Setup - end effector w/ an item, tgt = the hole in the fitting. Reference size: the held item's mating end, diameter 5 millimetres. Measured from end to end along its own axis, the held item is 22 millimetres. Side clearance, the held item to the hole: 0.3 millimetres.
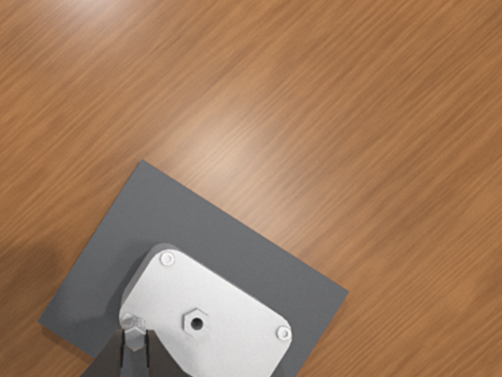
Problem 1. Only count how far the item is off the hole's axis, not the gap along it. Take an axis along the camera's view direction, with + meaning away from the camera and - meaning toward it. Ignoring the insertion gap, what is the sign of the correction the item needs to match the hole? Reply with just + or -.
+
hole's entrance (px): (196, 324)
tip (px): (139, 322)
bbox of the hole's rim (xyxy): [190, 317, 203, 330]
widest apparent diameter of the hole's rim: 13 px
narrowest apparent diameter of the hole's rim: 13 px
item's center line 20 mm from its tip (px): (135, 338)
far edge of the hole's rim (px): (198, 330)
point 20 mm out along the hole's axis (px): (205, 339)
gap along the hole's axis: 6 mm
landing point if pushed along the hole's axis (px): (139, 318)
